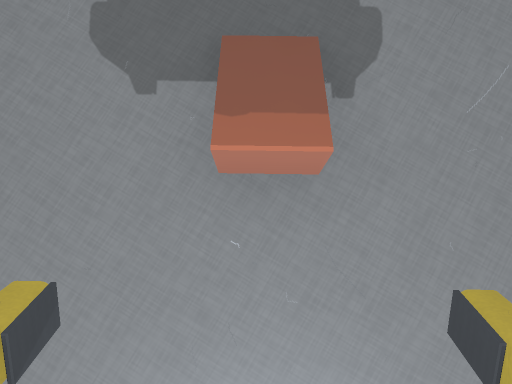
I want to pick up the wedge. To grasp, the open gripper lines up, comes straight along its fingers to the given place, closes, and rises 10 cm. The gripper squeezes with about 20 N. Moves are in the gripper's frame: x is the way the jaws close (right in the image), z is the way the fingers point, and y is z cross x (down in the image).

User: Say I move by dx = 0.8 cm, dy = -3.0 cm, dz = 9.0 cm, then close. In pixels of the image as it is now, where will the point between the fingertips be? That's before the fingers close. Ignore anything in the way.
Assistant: (277, 120)

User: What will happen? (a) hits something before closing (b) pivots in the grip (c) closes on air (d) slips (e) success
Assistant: c
